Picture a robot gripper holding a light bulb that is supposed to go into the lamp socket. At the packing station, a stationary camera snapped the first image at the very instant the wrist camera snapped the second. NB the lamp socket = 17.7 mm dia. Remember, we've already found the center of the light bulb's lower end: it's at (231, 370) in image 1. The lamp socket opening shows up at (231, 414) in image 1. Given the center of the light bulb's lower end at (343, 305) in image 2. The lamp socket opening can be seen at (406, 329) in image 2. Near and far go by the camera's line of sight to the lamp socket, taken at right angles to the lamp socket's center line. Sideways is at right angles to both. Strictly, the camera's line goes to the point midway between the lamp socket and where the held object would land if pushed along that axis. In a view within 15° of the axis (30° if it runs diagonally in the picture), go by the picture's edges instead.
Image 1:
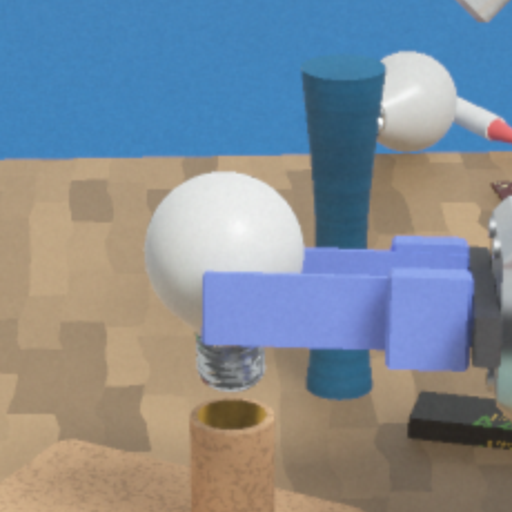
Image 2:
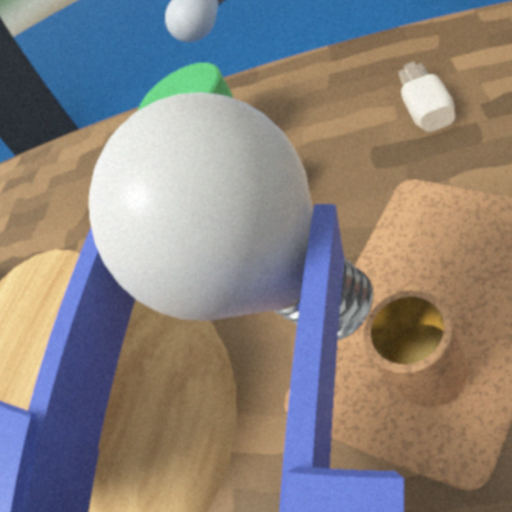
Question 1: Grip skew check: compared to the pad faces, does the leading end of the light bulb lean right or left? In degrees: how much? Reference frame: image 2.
Right, 33°
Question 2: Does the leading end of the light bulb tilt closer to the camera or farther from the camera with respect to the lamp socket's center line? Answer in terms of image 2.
Closer
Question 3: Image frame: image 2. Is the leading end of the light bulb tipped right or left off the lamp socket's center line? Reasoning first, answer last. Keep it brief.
Leading end at (343, 305)
50 mm back along its center line: (148, 166)
If it were straight, that would be at (228, 136)
The difference has a component of 94.8 px left
At about 6.65 px/mm, that's 94.8 / 6.65 = 14.3 mm
Its tail end leans asin(14.3 / 50) = 17° that way, so its leading end points right
=> Right
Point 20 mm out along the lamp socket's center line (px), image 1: (231, 342)
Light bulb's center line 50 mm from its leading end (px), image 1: (221, 215)
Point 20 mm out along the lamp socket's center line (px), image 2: (385, 290)
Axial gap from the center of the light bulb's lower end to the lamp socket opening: 16.8 mm
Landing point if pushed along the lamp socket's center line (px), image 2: (366, 336)
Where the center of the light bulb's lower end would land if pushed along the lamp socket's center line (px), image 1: (232, 431)
